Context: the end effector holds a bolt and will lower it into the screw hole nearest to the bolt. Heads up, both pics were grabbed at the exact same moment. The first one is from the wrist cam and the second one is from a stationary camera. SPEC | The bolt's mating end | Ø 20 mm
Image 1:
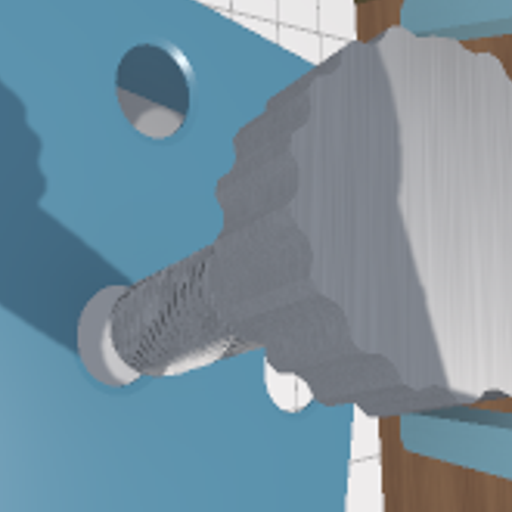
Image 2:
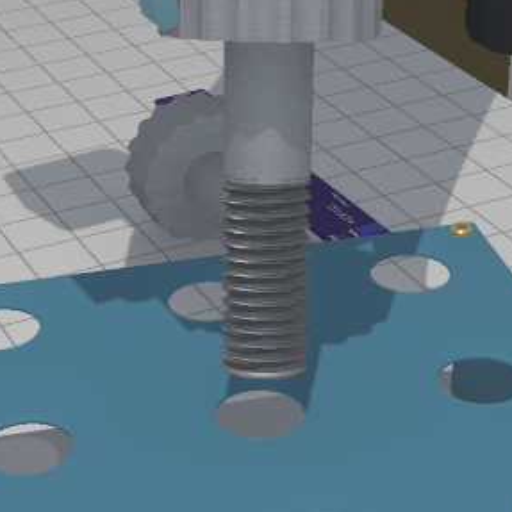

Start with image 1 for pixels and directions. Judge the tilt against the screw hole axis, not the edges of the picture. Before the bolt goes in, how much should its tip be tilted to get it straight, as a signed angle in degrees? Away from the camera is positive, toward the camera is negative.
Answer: -16°
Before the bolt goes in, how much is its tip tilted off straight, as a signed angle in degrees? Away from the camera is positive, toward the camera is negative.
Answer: +16°
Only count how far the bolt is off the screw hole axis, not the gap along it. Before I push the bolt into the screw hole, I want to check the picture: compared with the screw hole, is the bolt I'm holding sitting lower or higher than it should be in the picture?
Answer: higher
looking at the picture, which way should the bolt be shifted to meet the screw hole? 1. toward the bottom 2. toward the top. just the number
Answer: 1
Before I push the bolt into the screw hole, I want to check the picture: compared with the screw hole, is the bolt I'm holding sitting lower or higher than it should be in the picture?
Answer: higher
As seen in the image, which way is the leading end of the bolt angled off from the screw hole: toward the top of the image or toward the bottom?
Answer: bottom
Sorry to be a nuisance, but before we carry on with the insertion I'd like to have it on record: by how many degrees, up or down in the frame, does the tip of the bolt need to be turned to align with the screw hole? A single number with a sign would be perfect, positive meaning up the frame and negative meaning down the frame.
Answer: +8°
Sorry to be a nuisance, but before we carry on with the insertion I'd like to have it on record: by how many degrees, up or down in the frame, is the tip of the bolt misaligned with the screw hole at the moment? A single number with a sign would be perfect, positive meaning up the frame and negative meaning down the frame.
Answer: -8°
